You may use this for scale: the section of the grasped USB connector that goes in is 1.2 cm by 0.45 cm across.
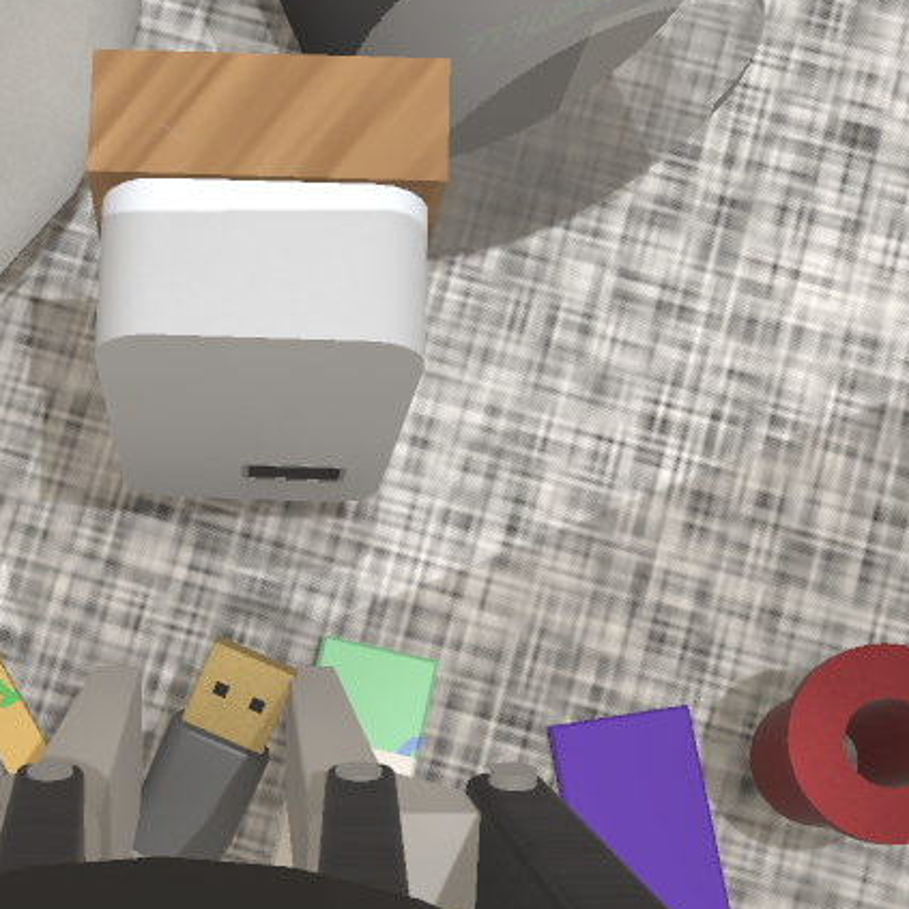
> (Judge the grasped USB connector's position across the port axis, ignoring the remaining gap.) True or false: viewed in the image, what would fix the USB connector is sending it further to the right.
True
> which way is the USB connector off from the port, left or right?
left
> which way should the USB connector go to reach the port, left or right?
right
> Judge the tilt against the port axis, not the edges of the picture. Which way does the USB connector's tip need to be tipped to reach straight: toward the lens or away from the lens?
Away from the lens, by 26°.
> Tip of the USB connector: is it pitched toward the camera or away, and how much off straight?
Toward, 26°
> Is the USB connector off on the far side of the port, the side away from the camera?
No
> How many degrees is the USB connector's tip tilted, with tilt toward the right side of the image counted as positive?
22°
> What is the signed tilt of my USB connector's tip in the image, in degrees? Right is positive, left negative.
22°
